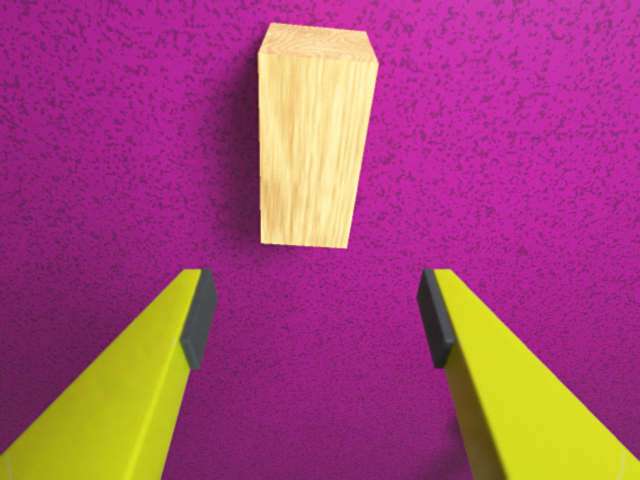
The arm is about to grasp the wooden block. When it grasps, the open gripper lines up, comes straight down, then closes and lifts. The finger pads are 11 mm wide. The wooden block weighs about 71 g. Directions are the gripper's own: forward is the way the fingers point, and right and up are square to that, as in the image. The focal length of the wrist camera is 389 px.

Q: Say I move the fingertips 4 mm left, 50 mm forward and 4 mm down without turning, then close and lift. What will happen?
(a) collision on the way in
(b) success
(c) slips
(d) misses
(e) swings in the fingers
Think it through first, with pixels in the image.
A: Open fingertips: (234, 190) and (378, 190)
Their height above the table: 50 mm
Way in: clear.
Between the pads: nothing. They close 8 mm short of it.
Answer: d

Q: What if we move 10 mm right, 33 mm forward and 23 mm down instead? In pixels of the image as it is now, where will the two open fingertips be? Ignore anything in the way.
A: (273, 260) and (418, 260)

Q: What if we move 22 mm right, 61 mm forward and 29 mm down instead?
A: (306, 224) and (429, 224)

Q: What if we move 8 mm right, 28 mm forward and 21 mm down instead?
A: (264, 266) and (415, 265)

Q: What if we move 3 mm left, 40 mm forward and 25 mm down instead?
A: (239, 252) and (378, 251)
